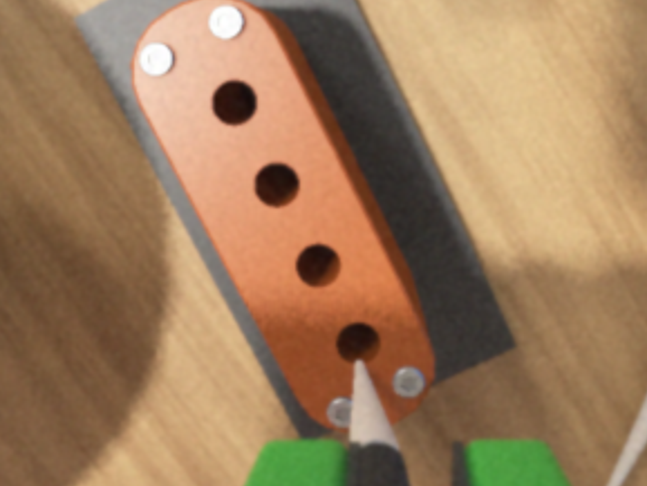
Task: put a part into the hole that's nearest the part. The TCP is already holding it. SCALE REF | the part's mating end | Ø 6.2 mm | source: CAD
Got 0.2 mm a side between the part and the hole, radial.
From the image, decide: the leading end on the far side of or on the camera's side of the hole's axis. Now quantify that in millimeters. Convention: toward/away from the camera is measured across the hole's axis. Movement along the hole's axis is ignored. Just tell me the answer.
far side, 3 mm
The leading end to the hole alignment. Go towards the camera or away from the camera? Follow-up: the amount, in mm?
towards, 3 mm
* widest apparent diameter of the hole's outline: 45 px
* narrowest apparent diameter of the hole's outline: 42 px
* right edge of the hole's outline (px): (380, 342)
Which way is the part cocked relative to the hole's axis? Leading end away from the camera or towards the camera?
away
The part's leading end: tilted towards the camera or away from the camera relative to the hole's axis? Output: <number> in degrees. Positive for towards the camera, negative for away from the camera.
-2
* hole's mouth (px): (358, 343)
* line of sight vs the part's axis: 17°
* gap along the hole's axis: 1 mm
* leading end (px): (359, 364)
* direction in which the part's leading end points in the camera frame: [-0.07, -0.33, 0.94]
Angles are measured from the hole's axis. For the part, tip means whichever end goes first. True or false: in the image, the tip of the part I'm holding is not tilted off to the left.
False
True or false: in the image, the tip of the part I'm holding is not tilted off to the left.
False
